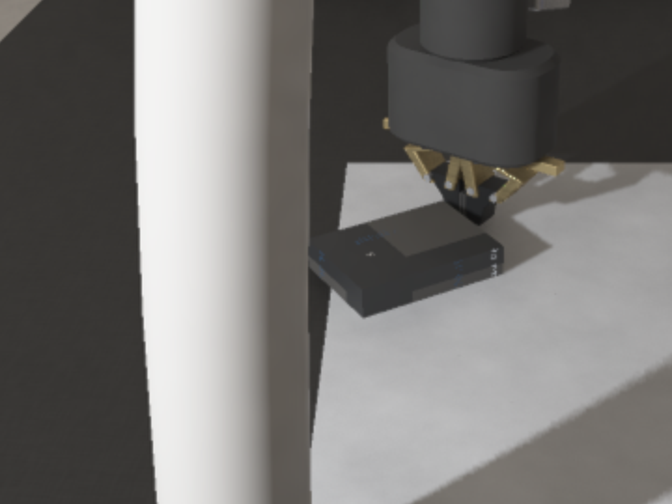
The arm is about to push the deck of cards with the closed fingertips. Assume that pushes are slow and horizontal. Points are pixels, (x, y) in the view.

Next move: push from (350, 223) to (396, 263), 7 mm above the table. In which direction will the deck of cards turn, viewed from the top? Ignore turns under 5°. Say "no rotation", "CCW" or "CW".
CCW
